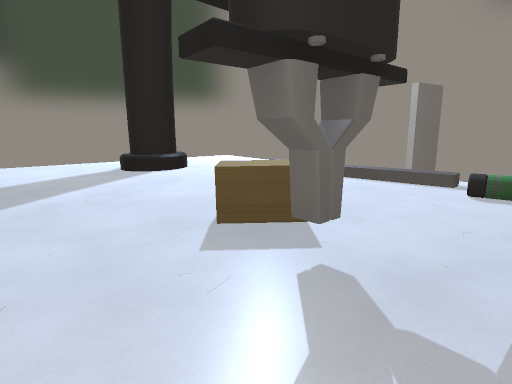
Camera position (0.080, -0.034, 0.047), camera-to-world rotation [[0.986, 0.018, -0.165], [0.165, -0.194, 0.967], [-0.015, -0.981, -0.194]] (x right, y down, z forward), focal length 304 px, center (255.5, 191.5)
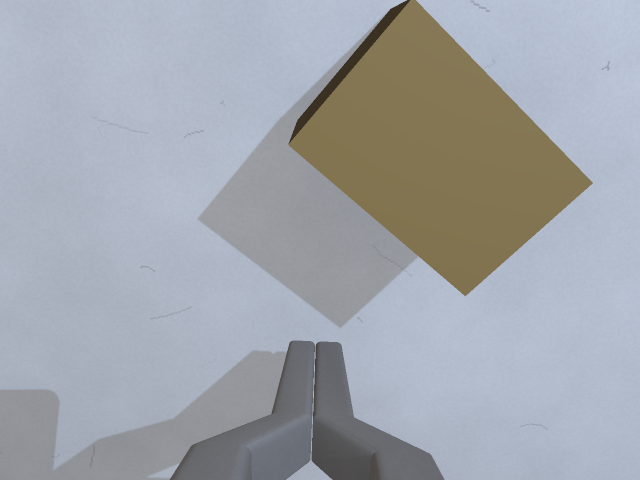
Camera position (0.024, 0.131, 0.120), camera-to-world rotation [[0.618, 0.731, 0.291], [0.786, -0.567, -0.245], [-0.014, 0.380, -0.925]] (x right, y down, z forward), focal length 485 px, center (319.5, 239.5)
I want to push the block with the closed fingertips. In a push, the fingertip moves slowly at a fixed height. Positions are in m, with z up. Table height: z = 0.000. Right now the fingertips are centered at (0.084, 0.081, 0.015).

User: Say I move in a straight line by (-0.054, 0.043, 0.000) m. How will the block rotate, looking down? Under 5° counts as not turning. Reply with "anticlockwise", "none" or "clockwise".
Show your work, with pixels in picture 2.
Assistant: The push goes from (314, 364) to (314, 86).
In picture 2, it goes mostly up.
The center of mass is at (426, 147).
The push's line passes left of the center of mass.
Pushing up, left of the center of mass, turns it clockwise.
Answer: clockwise

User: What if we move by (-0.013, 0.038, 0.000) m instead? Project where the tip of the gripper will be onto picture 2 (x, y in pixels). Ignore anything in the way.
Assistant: (407, 248)

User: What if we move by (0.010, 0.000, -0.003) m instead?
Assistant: (337, 381)

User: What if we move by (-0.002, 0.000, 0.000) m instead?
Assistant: (310, 359)
